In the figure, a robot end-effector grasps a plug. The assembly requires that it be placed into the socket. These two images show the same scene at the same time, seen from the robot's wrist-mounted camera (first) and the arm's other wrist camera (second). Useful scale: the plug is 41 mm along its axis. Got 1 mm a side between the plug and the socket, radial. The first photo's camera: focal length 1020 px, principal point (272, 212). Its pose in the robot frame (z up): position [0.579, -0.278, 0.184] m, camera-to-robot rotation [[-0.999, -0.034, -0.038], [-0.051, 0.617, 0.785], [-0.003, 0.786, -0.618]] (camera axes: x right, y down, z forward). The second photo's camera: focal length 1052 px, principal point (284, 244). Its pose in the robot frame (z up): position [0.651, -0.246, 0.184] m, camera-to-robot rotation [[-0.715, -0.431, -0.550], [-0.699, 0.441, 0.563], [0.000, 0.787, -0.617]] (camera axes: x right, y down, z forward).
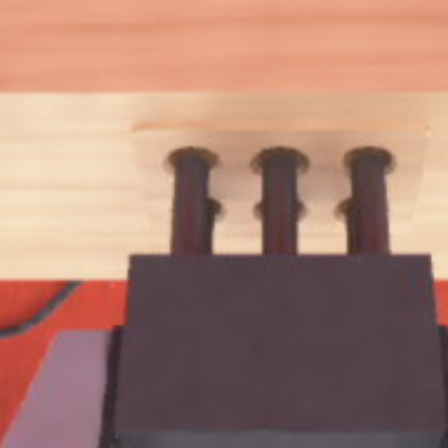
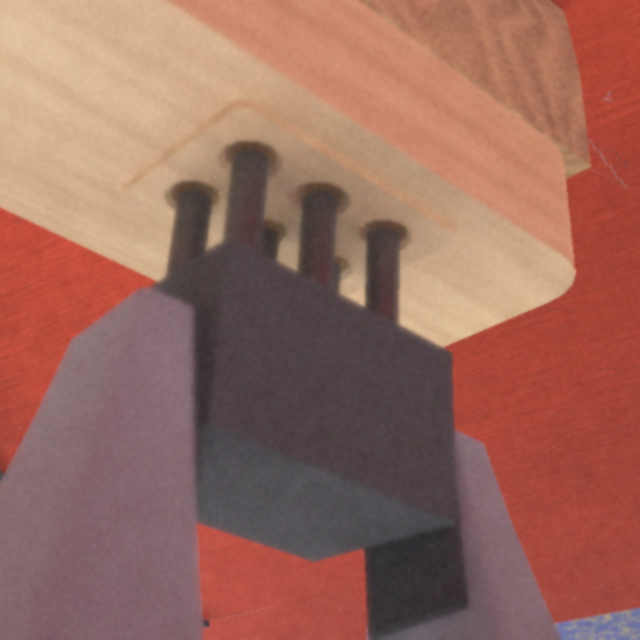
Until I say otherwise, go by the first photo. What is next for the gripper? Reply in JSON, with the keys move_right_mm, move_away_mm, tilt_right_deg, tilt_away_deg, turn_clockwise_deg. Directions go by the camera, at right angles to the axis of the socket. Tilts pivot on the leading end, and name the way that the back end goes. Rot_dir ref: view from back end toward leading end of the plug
{"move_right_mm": 0.0, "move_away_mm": 0.1, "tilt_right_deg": 0, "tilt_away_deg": 0, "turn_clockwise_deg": 0}
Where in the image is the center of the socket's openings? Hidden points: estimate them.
(280, 188)
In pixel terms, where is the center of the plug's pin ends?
(279, 189)
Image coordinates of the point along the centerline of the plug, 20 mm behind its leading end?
(280, 315)
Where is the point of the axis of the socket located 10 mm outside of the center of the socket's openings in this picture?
(280, 249)
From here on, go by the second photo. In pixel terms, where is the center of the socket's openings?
(290, 218)
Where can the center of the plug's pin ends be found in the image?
(290, 219)
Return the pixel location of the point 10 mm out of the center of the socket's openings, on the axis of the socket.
(285, 279)
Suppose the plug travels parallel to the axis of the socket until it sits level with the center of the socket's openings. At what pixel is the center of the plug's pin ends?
(290, 218)
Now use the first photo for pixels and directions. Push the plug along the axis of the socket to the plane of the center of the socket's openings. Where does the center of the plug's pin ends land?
(279, 188)
